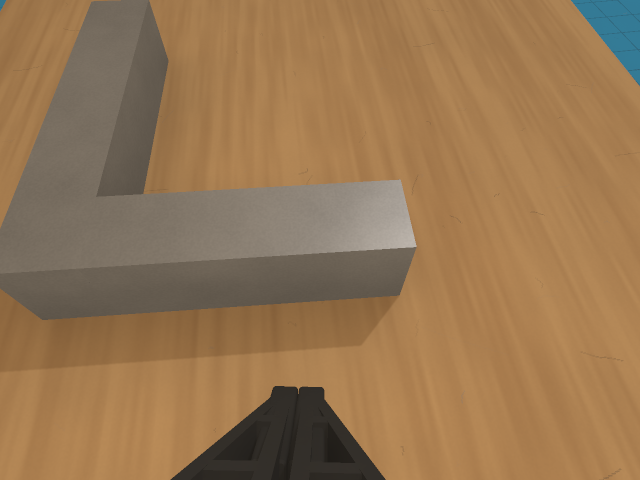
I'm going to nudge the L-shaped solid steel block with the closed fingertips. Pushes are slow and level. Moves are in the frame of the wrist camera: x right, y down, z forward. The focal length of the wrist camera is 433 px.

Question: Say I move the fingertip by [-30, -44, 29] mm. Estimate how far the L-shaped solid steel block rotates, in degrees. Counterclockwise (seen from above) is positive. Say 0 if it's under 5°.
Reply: 0

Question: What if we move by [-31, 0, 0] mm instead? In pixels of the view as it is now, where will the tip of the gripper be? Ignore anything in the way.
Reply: [187, 404]

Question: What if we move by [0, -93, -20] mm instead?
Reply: [294, 44]
